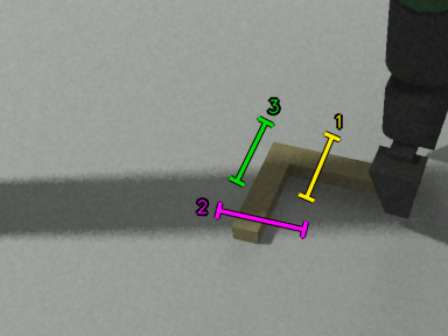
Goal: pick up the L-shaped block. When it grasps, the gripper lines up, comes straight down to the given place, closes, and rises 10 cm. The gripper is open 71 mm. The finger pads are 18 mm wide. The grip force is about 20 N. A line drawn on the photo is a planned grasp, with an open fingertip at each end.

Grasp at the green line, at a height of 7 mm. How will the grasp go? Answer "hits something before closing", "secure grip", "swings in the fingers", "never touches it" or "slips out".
never touches it
